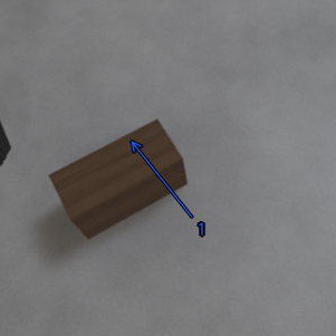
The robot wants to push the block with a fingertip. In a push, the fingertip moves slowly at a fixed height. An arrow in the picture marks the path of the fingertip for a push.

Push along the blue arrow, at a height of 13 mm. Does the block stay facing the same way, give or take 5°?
No.
